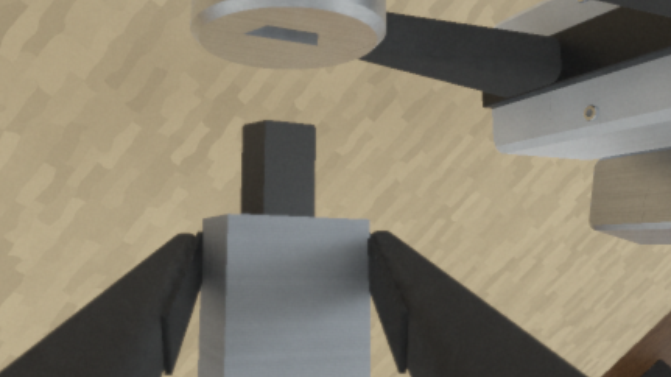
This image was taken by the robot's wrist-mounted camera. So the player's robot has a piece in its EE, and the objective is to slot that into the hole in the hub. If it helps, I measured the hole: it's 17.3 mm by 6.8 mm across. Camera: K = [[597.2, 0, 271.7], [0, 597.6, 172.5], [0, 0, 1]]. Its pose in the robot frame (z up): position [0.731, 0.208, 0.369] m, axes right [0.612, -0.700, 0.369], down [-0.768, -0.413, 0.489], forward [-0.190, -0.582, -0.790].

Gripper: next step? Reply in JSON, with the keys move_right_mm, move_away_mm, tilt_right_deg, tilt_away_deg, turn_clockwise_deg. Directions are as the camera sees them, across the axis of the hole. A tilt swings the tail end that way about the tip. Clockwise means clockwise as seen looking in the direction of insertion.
{"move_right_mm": 0.1, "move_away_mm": 0.0, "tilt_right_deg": 0, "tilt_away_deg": 0, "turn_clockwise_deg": 0}
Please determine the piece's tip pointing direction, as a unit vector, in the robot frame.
[0.74, 0.32, -0.58]
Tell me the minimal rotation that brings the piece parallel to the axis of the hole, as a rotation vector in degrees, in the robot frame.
[0, 0, 0]
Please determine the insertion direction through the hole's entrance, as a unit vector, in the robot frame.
[0.75, 0.32, -0.58]
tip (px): (285, 124)
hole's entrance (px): (287, 34)
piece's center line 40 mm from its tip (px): (282, 323)
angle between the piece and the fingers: 70°
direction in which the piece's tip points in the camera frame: [0.02, -0.99, 0.13]
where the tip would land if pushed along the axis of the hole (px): (286, 34)
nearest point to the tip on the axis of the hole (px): (285, 124)
